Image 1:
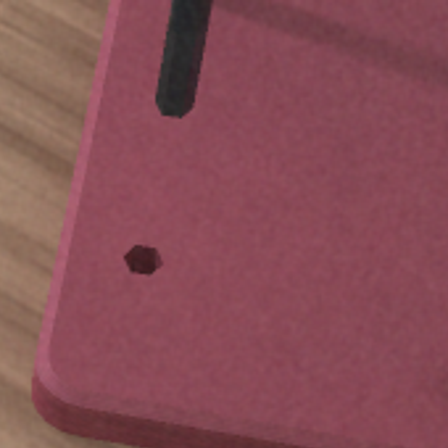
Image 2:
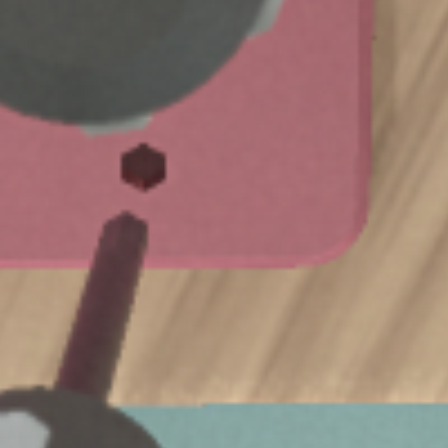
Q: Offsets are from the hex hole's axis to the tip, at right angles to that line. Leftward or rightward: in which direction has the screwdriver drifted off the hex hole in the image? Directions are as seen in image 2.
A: Leftward
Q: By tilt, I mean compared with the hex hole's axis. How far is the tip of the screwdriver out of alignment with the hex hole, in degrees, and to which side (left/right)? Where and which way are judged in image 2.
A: 3 degrees, right
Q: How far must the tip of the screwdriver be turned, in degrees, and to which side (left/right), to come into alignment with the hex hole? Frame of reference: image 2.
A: 3 degrees, left
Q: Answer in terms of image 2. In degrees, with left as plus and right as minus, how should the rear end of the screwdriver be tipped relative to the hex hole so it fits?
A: -3°
